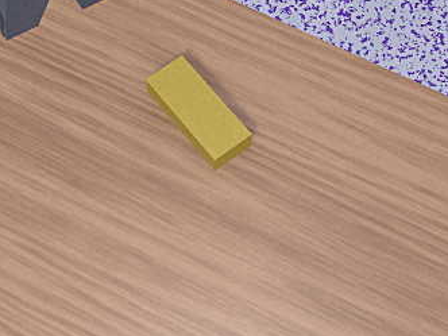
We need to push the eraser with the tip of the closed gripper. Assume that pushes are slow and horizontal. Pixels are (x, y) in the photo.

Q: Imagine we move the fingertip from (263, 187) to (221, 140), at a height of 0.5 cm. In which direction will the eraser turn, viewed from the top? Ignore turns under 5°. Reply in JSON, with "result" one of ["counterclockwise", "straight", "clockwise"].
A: {"result": "straight"}
